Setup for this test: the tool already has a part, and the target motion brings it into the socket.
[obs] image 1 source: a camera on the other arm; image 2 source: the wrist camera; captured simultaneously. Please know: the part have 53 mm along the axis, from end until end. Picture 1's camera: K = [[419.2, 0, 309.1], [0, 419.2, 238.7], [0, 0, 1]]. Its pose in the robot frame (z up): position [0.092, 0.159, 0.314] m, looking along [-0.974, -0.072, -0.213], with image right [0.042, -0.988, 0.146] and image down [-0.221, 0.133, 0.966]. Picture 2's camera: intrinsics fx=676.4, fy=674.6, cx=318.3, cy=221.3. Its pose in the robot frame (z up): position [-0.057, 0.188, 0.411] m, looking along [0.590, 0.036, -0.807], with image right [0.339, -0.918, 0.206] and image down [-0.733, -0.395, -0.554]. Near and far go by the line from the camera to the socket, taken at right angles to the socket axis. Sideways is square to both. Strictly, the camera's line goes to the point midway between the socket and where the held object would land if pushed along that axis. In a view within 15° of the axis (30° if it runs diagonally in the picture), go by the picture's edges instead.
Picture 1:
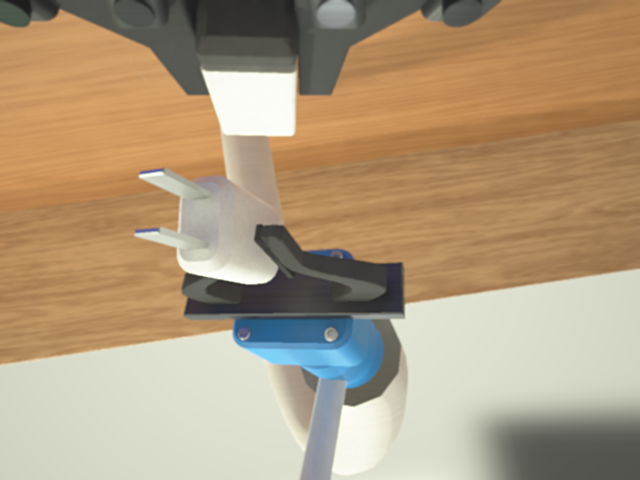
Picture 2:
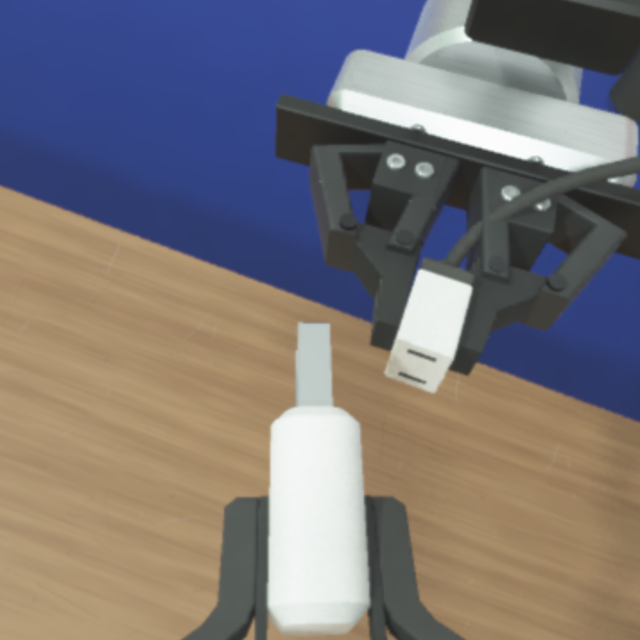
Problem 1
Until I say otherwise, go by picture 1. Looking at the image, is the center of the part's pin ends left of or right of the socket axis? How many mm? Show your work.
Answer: Leading end at (148, 200), socket at (260, 84)
Gap along the axis ≈ 11.8 mm
Pushed straight in, it lands at (126, 181)
Its miss has a component of 163.0 px left
Scale that way ≈ 5.44 px/mm
Offset = 163.0 / 5.44 = 30.0 mm
Answer: left, 30.0 mm
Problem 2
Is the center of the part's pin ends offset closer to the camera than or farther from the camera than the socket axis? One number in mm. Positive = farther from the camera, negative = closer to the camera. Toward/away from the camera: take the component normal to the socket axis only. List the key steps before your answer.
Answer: Picture 1: leading end at (148, 200), socket at (260, 84)
Picture 2: leading end at (311, 337), socket at (416, 367)
Let g be the gap along the axis, d the offset away from picture 1's camera, and s the offset to the right in picture 1
s ≈ -30.0 mm
In picture 1 it looks 20.3 mm out along the axis: 0.53 g - 0.8 d - 0.28 s = 20.3
In picture 2 it looks 1.0 mm out along the axis: 0.89 g + 0.39 d + 0.22 s = 1.0
Solving: g = 11.7 mm, d = -7.1 mm
Answer: -7.1
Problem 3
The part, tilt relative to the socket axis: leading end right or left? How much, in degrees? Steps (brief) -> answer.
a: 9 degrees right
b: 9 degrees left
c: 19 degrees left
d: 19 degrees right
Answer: Leading end at (148, 200)
50 mm back along its center line: (255, 243)
If it were straight, that would be at (199, 246)
The difference has a component of 52.0 px right
At about 3.16 px/mm, that's 52.0 / 3.16 = 16.5 mm
Its rear end leans asin(16.5 / 50) = 19° that way, so its leading end points left
Answer: c
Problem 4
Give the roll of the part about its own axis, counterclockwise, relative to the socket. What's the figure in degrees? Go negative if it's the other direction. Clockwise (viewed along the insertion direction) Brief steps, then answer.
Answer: Across its leading end, its midline runs from (145, 234) to (150, 168)
Matched to the socket, that would run from (145, 234) to (150, 168)
So it's rolled about 0°
Answer: 0
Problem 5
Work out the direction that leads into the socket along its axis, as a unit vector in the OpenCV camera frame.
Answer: [0.04, -0.21, -0.98]
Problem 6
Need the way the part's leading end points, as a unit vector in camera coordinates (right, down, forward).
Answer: [-0.32, -0.19, -0.93]
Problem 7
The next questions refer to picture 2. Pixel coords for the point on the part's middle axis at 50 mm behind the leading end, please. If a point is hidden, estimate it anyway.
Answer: (316, 610)
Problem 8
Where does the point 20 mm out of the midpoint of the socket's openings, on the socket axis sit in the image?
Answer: (393, 445)
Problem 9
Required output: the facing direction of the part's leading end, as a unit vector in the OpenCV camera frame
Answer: [-0.02, -0.81, 0.59]
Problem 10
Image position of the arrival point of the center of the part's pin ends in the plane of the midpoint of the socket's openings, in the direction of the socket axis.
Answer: (330, 292)
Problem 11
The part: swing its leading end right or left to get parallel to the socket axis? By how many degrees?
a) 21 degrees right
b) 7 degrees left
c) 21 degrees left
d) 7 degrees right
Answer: a
